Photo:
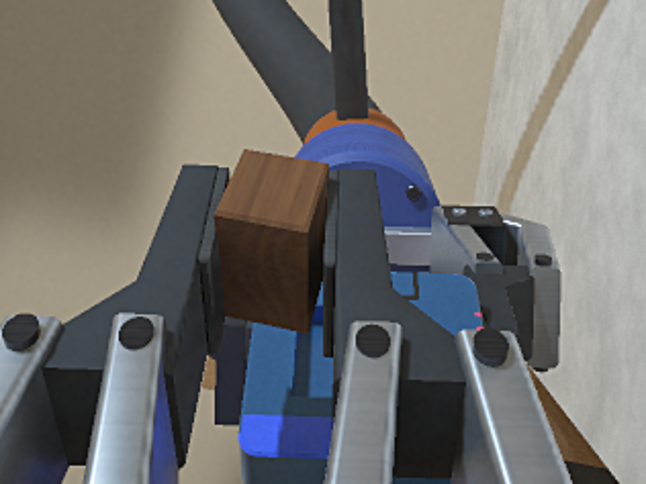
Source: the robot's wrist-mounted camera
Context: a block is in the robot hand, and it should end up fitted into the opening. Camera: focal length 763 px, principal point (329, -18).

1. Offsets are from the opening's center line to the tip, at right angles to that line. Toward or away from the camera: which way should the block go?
Away from the camera

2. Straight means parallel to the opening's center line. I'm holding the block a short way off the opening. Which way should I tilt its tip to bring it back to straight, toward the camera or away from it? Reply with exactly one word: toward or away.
toward

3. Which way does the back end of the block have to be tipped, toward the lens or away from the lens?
Away from the lens

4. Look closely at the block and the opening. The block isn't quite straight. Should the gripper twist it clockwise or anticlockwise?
anticlockwise

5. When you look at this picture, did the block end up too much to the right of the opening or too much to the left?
left

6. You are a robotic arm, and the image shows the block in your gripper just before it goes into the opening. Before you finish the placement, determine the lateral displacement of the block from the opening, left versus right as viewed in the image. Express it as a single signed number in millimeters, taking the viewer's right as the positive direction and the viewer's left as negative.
-13 mm

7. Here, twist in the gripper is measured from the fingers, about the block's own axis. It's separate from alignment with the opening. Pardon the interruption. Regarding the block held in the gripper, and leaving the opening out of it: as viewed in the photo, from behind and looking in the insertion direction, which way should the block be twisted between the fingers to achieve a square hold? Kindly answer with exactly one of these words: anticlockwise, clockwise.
anticlockwise

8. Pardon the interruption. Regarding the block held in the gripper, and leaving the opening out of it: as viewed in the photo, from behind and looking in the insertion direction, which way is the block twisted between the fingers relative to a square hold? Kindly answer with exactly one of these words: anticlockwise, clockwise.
clockwise
